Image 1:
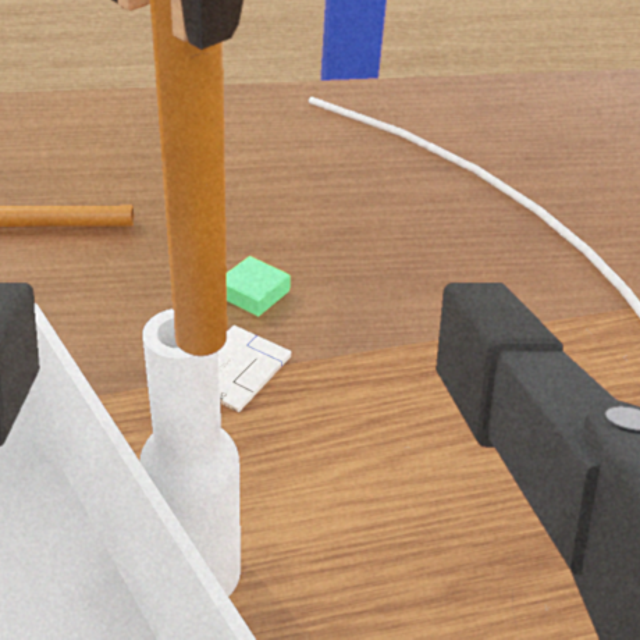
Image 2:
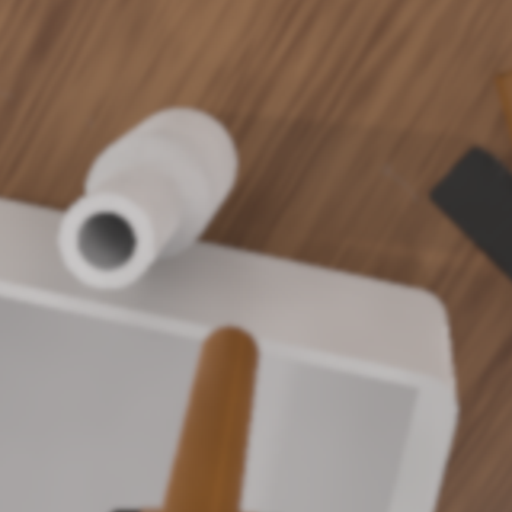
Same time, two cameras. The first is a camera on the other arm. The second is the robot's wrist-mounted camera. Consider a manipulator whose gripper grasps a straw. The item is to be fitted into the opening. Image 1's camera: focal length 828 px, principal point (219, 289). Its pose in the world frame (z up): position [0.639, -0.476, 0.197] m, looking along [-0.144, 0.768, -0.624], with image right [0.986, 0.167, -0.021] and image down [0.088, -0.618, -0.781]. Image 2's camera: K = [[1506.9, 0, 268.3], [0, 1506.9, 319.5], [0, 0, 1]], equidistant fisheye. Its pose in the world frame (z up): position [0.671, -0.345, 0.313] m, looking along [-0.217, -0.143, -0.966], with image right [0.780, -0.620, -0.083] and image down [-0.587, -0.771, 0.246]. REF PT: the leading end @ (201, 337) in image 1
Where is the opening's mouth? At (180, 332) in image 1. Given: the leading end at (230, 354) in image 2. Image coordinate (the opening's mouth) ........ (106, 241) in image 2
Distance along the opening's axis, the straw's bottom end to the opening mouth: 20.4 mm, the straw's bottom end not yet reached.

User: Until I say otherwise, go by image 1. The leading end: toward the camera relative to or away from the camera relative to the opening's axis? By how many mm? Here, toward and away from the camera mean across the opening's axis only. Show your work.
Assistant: Image 1: leading end at (201, 337), opening at (180, 332)
Image 2: leading end at (230, 354), opening at (106, 241)
Let g be the gap along the axis, d the offset away from image 1's camera, and s the offset to the right in image 1
s ≈ 3.7 mm
In image 1 it looks -1.1 mm out along the axis: 0.75 g + 0.66 d - 0.01 s = -1.1
In image 2 it looks 24.1 mm across the axis (right is positive): -0.99 d - 0.1 s = 24.1
Solving: g = 20.3 mm, d = -24.7 mm
Final answer: 24.7 mm toward
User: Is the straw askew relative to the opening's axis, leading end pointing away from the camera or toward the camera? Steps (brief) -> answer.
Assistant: Leading end at (201, 337)
50 mm back along its center line: (188, 56)
If it were straight, that would be at (187, 45)
The difference has a component of 10.1 px toward the camera
At about 3.16 px/mm, that's 10.1 / 3.16 = 3.2 mm
Its back end leans asin(3.2 / 50) = 4° that way, so its leading end points away from the camera
Final answer: away
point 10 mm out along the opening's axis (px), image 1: (177, 294)
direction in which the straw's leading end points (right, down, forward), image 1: [0.02, 0.74, 0.67]
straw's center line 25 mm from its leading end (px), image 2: (219, 413)
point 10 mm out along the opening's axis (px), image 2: (94, 254)
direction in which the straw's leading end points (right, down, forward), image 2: [0.03, -0.28, 0.96]
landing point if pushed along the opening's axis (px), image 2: (244, 319)
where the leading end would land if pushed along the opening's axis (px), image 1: (205, 421)
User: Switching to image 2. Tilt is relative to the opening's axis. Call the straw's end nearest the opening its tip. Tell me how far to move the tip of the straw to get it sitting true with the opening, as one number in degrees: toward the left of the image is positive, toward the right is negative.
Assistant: -3°
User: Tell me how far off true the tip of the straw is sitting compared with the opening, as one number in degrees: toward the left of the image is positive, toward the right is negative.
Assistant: 3°
